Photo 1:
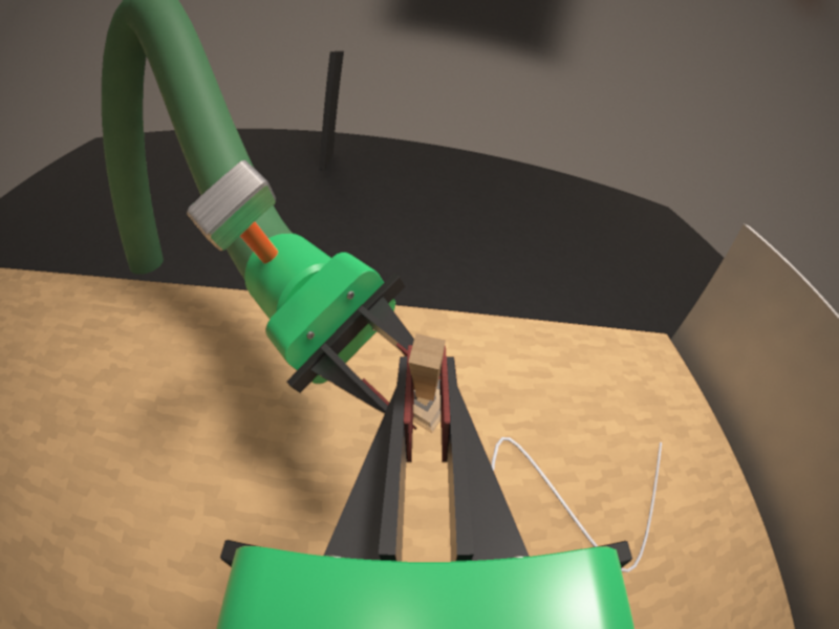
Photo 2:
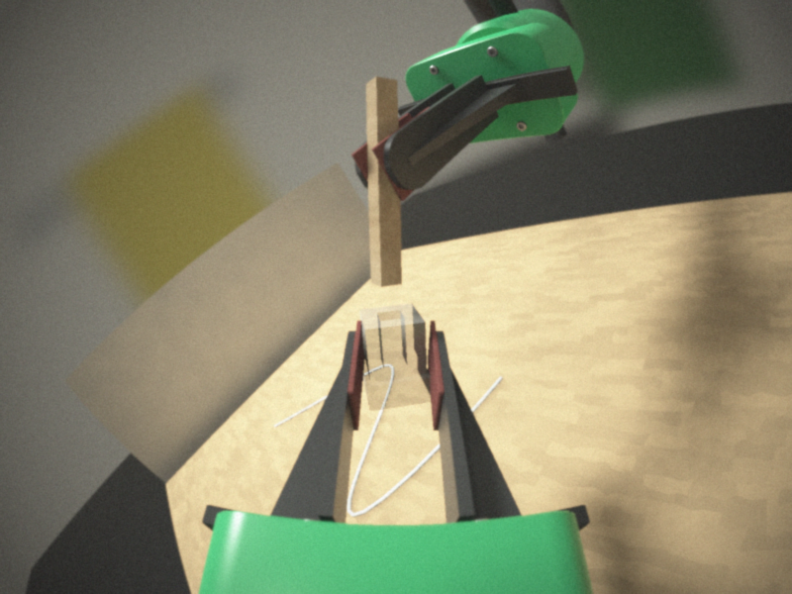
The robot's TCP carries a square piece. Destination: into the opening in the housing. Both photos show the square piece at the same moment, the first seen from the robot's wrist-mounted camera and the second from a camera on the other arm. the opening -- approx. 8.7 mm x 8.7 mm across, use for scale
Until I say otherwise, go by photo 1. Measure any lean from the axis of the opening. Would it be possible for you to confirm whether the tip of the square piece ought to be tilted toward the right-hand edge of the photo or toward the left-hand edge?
It ought to be tilted toward the right-hand edge.

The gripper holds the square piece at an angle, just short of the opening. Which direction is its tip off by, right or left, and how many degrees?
Left, 2 degrees

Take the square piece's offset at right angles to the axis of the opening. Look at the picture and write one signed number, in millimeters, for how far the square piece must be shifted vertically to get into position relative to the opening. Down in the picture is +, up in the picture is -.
-0.9 mm

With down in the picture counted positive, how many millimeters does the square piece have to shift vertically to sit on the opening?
-0.9 mm

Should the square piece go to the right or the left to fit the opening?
It should go to the left.

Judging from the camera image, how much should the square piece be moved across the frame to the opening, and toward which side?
2.2 mm toward the left

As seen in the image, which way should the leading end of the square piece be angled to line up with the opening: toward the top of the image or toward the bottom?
bottom

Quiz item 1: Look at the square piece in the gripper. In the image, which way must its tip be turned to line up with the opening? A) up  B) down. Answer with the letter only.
B

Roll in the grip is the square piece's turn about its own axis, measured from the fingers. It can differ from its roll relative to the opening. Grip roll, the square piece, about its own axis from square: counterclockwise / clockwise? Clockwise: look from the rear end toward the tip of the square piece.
Clockwise

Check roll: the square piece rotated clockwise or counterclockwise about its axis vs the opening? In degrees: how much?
Counterclockwise, 19 deg
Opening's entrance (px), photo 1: x=423, y=393
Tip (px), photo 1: x=427, y=390
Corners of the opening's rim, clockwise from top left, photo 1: x=420, y=382, x=435, y=391, x=426, y=406, x=411, y=396
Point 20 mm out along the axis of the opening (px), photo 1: x=421, y=384
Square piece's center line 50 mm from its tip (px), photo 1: x=427, y=368
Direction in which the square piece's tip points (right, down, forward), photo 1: [0.02, 0.34, 0.94]
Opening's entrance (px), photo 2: x=390, y=315
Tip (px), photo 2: x=386, y=283
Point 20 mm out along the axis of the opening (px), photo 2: x=386, y=260
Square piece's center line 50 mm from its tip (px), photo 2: x=382, y=142
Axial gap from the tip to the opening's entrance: 11.2 mm
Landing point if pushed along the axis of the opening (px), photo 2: x=388, y=313
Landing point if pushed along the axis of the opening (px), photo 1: x=427, y=395

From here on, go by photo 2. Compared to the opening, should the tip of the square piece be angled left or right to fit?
Right.

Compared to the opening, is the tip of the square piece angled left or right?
Left.

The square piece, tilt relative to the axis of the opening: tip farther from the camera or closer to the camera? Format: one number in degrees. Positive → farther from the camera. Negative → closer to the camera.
-4

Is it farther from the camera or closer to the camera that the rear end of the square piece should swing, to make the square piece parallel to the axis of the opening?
Closer
